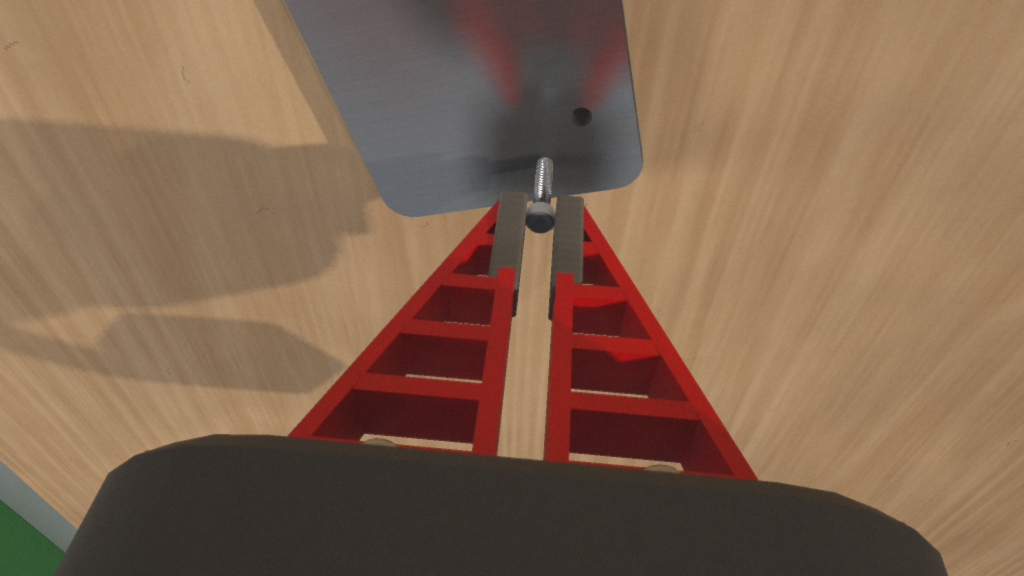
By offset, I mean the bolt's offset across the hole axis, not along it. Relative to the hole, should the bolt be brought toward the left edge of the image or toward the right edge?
It should be brought toward the right edge.
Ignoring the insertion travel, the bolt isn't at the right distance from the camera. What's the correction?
Bring it closer to the camera.
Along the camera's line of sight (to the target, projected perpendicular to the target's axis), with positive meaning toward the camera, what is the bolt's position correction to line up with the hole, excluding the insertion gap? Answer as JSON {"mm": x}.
{"mm": 11.8}
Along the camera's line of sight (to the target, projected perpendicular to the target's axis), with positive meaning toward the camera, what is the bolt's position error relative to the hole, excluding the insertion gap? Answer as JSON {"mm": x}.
{"mm": -11.8}
